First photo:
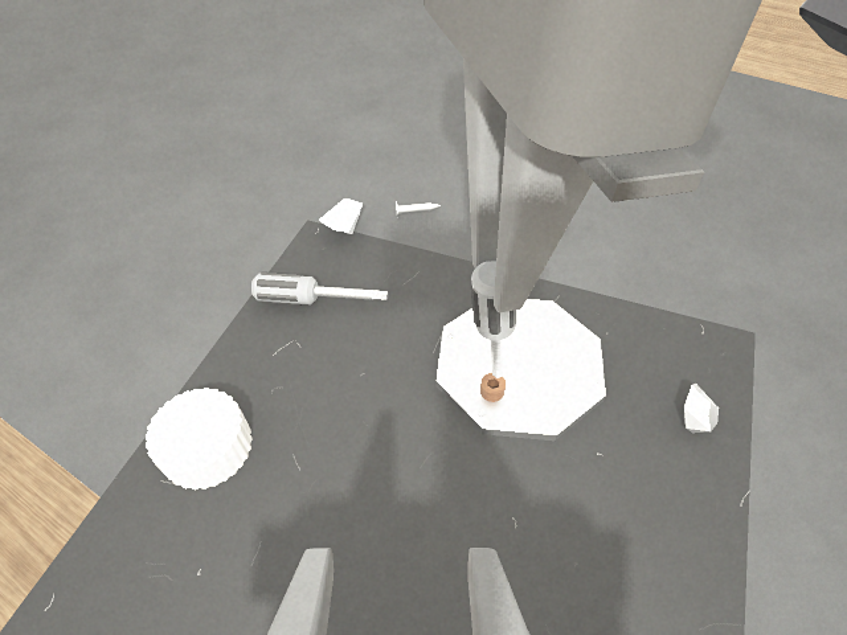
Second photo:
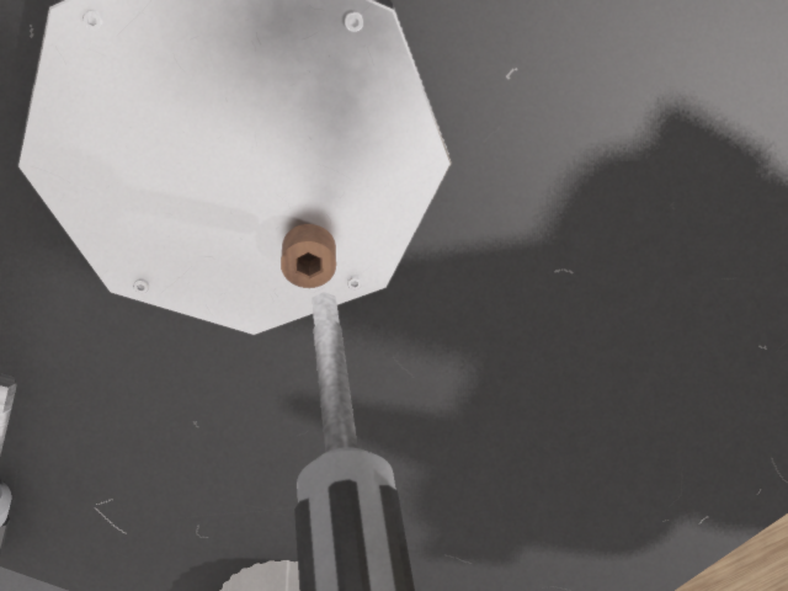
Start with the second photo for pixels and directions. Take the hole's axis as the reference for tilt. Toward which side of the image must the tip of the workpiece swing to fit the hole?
Right
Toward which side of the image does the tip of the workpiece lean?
Left
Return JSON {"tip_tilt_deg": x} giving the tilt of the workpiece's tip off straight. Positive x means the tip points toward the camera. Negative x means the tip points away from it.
{"tip_tilt_deg": 7}
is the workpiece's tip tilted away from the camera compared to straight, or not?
no
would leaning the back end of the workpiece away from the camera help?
no
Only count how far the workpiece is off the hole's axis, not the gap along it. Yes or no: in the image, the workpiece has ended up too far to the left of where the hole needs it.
No
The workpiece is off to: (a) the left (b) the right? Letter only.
b
